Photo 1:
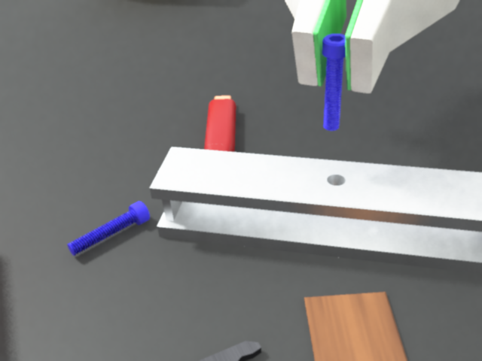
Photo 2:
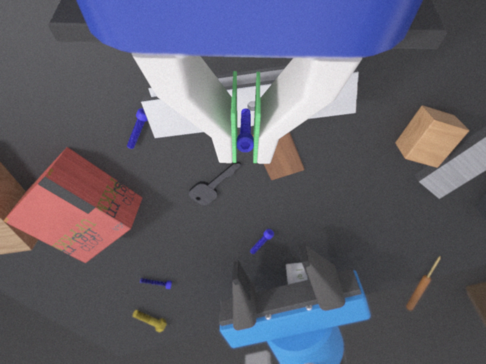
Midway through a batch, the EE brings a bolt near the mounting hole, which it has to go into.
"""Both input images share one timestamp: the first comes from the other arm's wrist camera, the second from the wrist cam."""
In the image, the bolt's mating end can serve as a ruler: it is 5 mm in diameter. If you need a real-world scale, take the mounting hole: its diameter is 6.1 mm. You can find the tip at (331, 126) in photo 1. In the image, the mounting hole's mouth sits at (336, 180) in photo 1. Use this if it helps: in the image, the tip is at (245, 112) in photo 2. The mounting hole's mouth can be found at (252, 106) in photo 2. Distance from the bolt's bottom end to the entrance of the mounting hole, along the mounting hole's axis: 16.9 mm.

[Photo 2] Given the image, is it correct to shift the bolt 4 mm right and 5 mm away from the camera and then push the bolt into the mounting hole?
Yes. It's already straight, so go ahead.
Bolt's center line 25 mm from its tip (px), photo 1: (335, 54)
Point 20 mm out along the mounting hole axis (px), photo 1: (339, 128)
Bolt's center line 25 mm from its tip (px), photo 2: (245, 139)
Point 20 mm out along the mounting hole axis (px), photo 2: (253, 124)
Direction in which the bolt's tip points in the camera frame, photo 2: [0.01, -0.64, 0.77]
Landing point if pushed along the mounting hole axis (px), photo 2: (246, 97)
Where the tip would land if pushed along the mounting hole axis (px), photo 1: (329, 169)
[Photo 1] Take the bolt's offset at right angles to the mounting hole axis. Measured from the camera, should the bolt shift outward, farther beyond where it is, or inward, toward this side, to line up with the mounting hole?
Inward
